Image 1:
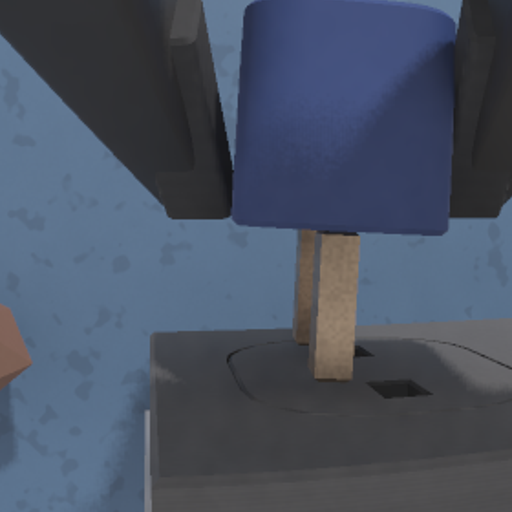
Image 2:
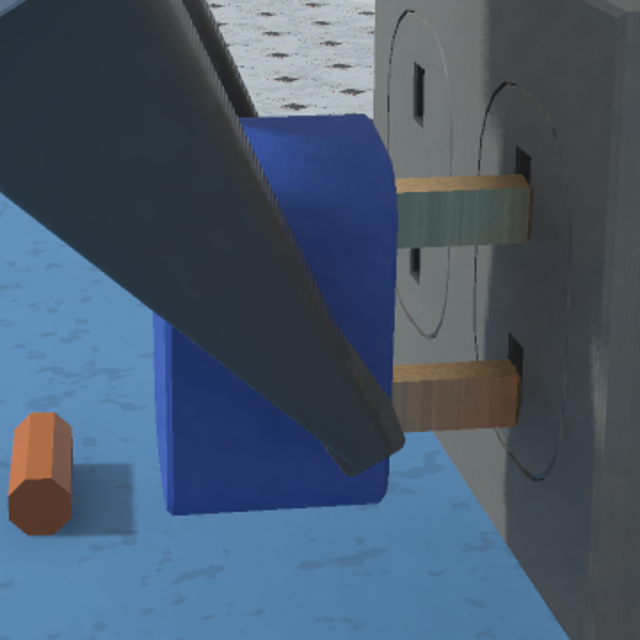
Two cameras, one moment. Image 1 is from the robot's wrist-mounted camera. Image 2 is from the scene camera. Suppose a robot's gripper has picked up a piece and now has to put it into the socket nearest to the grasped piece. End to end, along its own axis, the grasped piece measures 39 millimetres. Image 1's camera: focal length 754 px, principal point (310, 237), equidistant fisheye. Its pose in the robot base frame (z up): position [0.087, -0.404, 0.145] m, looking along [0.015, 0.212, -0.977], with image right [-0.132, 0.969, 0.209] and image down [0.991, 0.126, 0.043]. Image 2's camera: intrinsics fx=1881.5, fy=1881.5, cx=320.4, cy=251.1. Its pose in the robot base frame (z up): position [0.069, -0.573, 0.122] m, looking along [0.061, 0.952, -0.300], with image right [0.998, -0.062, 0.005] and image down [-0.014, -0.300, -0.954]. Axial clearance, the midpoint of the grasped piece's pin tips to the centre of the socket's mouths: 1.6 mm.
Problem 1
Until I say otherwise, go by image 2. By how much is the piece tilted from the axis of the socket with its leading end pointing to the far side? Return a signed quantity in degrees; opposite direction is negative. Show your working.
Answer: If it were straight, the piece would be seen about 73° from end-on
It's seen about 76° from end-on
Its back end leans 76 - 73 = 3° to the far side, so its leading end points to the near side
Answer: -3

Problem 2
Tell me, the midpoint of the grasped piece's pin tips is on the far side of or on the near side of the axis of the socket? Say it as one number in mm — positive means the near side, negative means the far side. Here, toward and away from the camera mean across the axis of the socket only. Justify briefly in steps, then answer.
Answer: Image 2: leading end at (522, 302), socket at (518, 280)
Image 1: leading end at (317, 357), socket at (370, 368)
Let g be the gap along the axis, d the offset away from image 2's camera, and s the offset downward in image 2
s ≈ 2.4 mm
In image 2 it looks -0.3 mm out along the axis: 0.96 g + 0.29 d = -0.3
In image 1 it looks -6.5 mm across the axis (right is positive): 0.81 d - 0.59 s = -6.5
Solving: g = 1.6 mm, d = -6.3 mm
Answer: 6.3

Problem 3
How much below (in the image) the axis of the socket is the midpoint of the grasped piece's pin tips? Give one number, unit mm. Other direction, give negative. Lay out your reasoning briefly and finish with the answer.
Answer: Leading end at (522, 302), socket at (518, 280)
Gap along the axis ≈ 1.6 mm
Pushed straight in, it lands at (536, 301)
Its miss has a component of 22.2 px toward the bottom of the picture
Scale that way ≈ 9.09 px/mm
Offset = 22.2 / 9.09 = 2.4 mm
Answer: 2.4

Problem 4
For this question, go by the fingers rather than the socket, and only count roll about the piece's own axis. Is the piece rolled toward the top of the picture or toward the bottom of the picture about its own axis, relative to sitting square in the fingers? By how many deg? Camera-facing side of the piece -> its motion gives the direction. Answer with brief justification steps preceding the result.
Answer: Across its leading end, its midline runs from (515, 417) to (530, 180)
Square in the fingers, that would run from (511, 408) to (534, 188)
So it's rolled about 8° toward the top of the picture
Answer: up, 8 degrees

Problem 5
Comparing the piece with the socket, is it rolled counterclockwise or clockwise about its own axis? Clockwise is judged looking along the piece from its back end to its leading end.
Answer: clockwise

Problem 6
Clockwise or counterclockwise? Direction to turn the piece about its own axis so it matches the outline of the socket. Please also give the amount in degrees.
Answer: counterclockwise, 6 degrees
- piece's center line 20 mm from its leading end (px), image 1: (326, 196)
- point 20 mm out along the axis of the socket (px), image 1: (371, 208)
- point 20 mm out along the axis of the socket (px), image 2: (343, 290)
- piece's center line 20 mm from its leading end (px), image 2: (339, 310)
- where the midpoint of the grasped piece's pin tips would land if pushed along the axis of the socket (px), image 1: (317, 370)

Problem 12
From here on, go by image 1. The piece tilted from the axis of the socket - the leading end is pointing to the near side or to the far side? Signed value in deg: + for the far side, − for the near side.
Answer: -1
